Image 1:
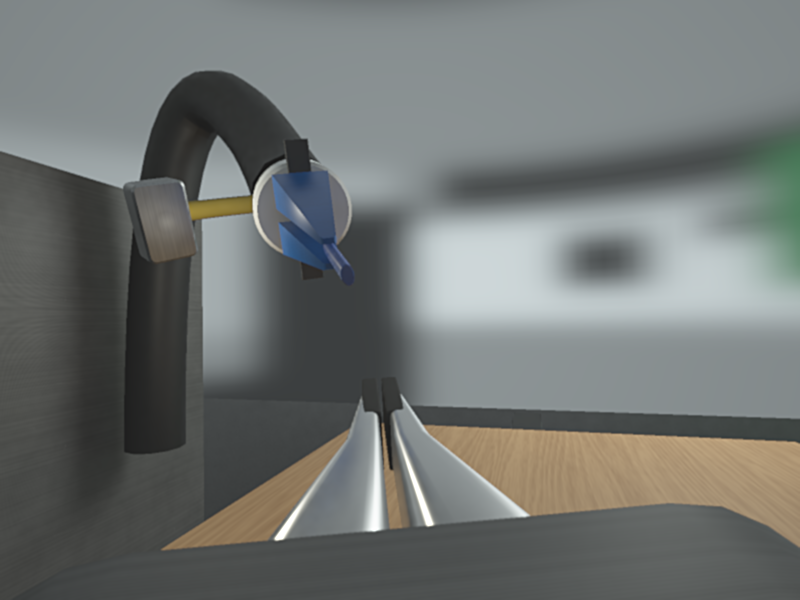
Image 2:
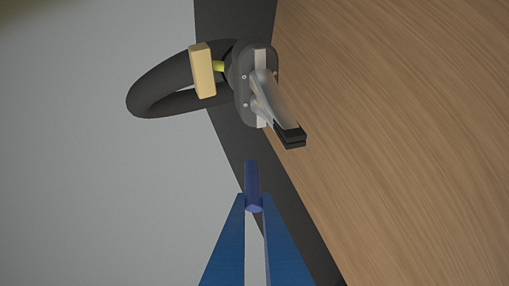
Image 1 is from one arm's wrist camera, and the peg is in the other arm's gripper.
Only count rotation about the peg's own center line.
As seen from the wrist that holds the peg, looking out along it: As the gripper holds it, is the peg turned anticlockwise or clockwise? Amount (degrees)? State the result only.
Clockwise, 7.1°
